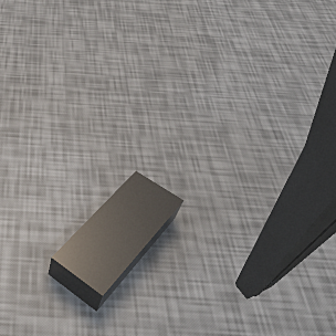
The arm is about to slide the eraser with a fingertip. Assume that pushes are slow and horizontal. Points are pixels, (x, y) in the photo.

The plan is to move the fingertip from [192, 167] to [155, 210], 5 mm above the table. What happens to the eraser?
It slides along with almost no turn.
